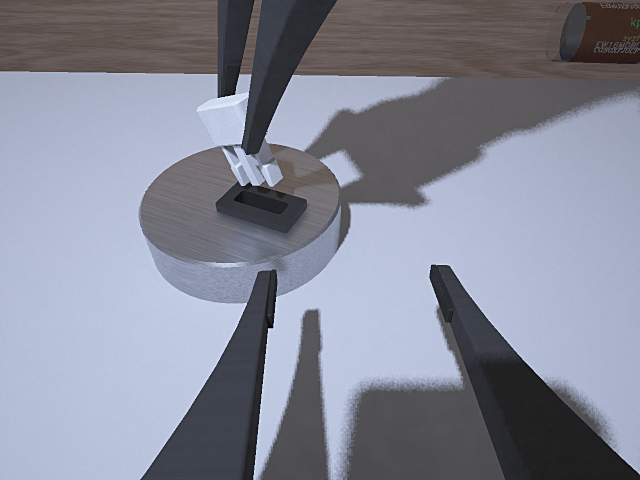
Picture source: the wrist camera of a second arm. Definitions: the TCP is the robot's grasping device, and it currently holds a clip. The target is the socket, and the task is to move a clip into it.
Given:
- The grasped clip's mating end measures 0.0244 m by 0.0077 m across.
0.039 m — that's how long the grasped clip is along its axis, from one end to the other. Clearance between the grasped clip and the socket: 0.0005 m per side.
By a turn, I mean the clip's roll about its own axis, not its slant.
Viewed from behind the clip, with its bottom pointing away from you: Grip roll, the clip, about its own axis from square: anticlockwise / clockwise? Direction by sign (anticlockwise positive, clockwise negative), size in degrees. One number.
36
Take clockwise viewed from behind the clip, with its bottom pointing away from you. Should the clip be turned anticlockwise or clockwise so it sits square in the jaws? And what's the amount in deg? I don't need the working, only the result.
Clockwise, 36°
